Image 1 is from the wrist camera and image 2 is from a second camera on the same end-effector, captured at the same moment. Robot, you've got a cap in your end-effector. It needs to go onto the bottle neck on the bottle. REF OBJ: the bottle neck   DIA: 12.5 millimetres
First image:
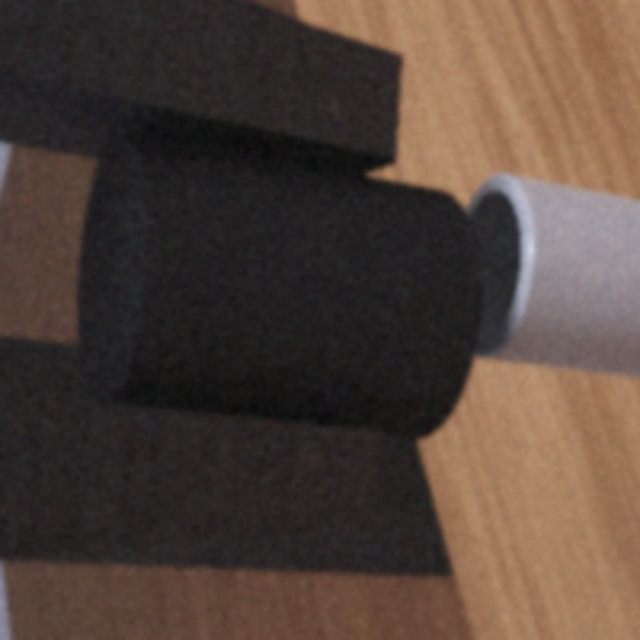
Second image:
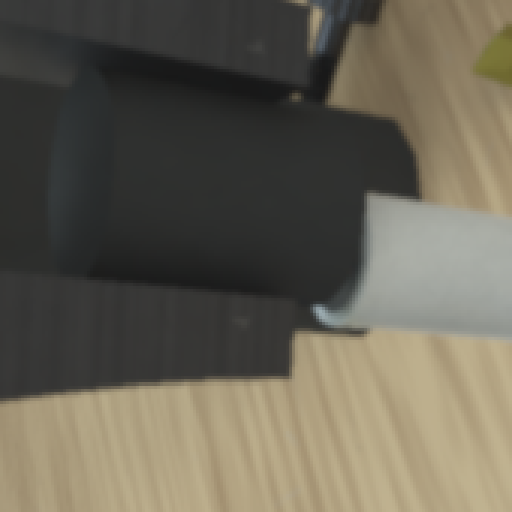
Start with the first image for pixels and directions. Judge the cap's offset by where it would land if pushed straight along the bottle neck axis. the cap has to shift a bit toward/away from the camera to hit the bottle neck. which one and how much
toward, 2.0 mm
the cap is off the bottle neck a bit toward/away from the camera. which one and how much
away, 2.0 mm
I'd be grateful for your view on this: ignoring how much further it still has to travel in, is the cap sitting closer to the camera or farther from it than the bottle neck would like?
farther
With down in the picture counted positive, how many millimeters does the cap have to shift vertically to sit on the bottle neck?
-3.9 mm
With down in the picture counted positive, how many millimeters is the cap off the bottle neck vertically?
3.9 mm
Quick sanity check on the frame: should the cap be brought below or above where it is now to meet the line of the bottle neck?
Above
